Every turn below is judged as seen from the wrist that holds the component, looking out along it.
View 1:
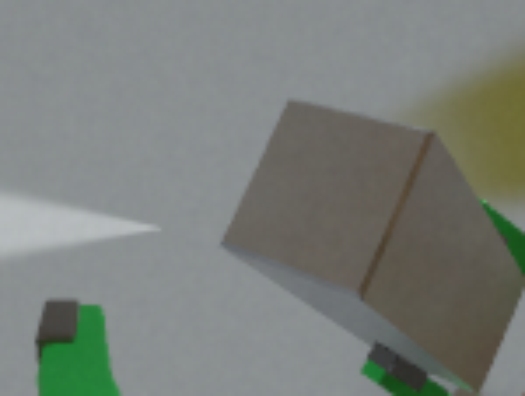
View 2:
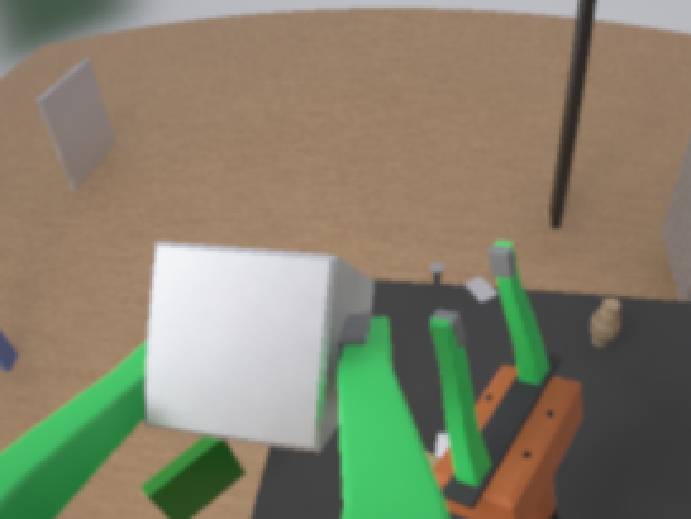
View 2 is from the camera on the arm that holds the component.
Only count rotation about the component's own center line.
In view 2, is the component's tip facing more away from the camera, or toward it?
Away

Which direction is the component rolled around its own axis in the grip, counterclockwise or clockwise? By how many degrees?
8 degrees clockwise
